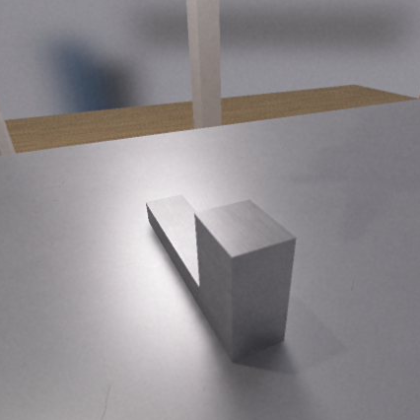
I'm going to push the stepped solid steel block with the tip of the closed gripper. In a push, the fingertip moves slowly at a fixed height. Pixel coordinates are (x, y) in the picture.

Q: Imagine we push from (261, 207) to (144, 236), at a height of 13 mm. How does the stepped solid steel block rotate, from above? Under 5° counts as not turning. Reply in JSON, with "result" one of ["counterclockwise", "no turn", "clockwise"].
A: {"result": "counterclockwise"}

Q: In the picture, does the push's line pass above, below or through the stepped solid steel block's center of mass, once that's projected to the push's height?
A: Above it

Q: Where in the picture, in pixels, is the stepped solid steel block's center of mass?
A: (214, 259)
